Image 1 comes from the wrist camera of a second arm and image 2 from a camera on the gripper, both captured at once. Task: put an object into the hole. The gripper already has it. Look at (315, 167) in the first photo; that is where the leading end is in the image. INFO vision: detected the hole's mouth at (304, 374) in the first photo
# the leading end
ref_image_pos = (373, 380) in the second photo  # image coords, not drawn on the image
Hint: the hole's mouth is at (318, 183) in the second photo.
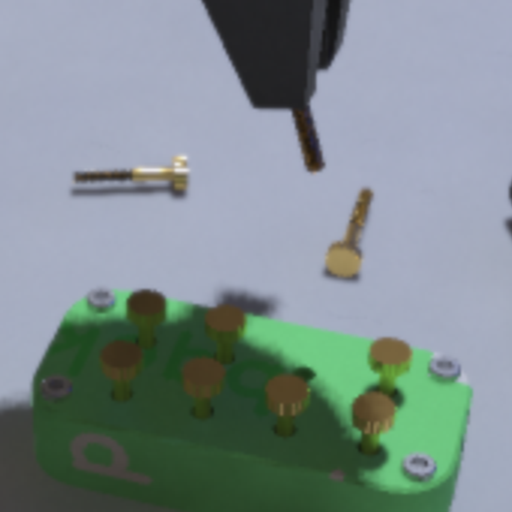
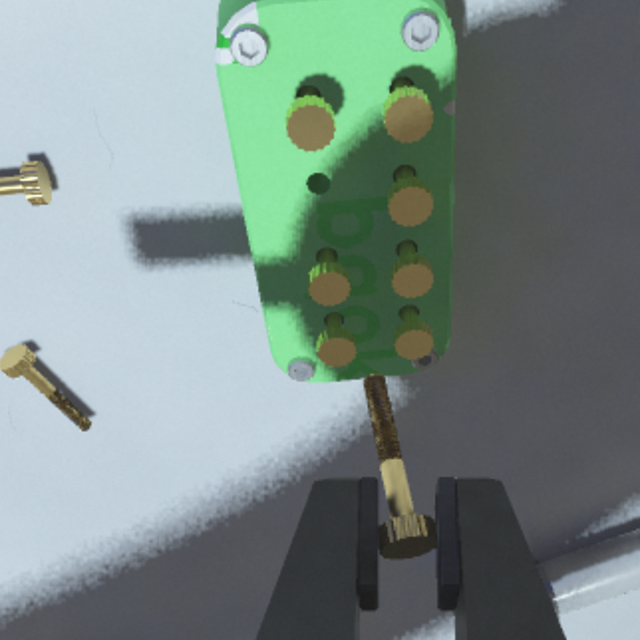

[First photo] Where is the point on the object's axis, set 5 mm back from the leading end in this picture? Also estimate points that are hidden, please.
(308, 141)
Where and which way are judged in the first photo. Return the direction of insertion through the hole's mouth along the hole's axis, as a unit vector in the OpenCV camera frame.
[0.02, 0.77, 0.64]
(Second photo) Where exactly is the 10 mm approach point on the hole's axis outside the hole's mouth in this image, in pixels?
(321, 218)
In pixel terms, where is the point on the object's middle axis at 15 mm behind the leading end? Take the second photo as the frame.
(395, 482)
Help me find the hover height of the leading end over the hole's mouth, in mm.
47.3
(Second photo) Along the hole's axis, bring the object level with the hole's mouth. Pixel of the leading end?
(349, 180)
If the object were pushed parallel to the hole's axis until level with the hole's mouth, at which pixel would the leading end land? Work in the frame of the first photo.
(297, 393)
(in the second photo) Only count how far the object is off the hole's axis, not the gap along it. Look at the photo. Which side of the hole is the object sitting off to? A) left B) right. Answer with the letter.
B
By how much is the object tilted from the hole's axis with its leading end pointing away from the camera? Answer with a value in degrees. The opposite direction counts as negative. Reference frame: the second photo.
-14
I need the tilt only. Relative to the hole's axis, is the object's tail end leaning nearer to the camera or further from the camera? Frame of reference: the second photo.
further
